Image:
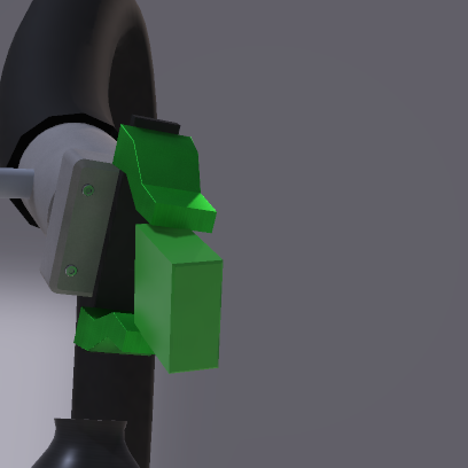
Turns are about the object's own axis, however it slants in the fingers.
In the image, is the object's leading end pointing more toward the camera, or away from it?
toward
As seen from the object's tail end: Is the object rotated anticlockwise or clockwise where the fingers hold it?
clockwise
